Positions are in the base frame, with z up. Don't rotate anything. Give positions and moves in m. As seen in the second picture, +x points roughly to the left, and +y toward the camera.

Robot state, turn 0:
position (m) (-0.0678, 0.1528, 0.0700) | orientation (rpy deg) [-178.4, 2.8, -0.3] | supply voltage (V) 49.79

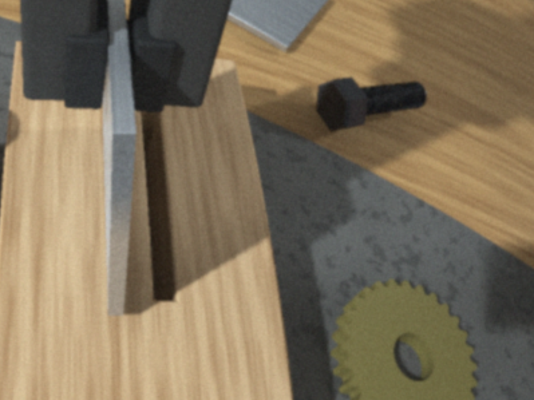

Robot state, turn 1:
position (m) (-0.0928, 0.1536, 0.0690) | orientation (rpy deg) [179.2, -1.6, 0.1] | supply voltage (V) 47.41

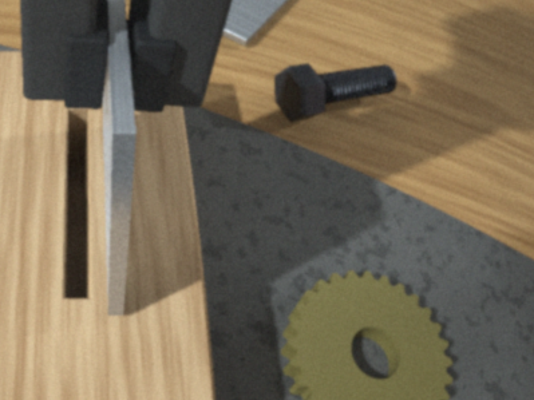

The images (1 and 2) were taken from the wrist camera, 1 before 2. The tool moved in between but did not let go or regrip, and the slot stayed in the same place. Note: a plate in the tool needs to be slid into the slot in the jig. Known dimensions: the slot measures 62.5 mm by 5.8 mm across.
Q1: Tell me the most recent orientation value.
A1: [179.2, -1.6, 0.1]

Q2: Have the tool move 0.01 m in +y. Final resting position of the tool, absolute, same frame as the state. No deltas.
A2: (-0.0928, 0.1636, 0.0690)

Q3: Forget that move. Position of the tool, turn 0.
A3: (-0.0678, 0.1528, 0.0700)
